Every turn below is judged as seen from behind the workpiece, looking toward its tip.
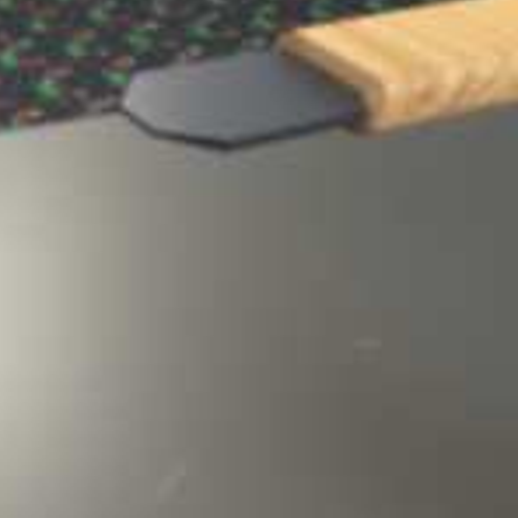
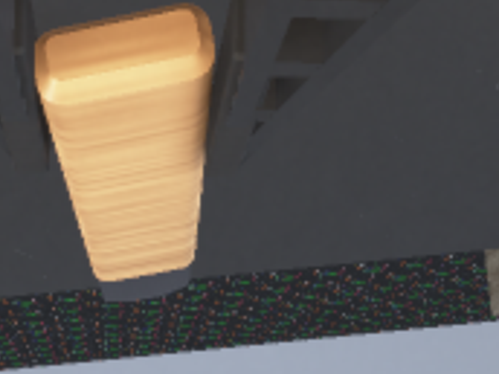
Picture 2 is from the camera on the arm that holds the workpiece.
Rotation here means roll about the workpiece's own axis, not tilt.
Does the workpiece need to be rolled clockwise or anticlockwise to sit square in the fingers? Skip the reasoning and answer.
clockwise
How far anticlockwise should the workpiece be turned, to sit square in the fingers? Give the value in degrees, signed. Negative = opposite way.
-11.2
